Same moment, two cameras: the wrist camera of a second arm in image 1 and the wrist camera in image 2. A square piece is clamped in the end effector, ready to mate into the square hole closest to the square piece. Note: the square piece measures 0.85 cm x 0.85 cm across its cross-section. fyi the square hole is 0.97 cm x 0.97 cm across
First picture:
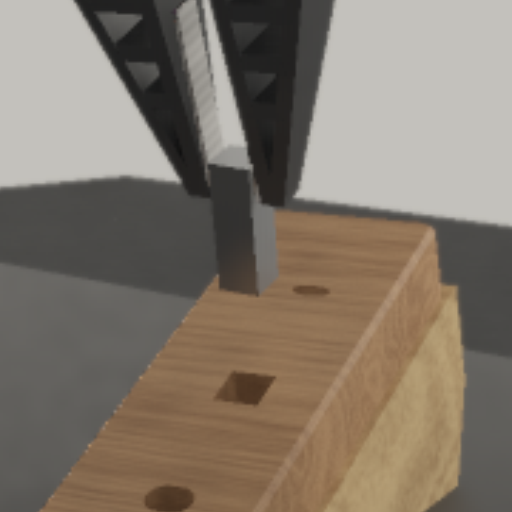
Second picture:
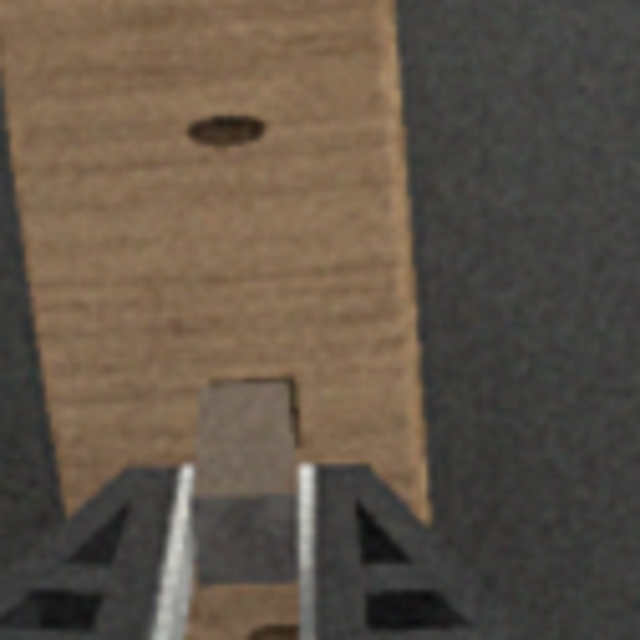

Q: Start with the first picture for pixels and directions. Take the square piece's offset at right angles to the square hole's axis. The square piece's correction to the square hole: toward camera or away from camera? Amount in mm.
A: Toward camera, 7.6 mm.
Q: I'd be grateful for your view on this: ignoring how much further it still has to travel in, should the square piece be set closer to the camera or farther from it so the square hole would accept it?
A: closer
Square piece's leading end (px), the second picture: (245, 422)
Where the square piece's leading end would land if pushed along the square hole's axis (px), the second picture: (251, 345)
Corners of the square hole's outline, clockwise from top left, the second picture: (209, 381), (295, 375), (302, 447), (218, 452)
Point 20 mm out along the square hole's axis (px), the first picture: (227, 303)
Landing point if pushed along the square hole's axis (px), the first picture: (264, 361)
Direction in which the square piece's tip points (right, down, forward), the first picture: [0.06, 0.79, 0.62]
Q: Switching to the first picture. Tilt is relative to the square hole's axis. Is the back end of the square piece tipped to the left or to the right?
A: right
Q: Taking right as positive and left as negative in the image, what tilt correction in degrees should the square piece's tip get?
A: 6°
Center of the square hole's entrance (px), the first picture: (244, 388)
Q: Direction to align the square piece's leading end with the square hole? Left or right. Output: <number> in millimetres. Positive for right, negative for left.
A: -4.9
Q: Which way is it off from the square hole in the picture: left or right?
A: Right
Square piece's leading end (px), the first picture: (249, 283)
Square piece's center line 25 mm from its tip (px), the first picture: (239, 163)
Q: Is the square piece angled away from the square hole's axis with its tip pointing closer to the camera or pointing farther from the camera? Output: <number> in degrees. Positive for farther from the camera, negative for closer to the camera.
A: -3
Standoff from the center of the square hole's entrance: 18.8 mm
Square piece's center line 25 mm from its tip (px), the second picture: (247, 534)
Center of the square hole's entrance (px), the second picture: (256, 415)
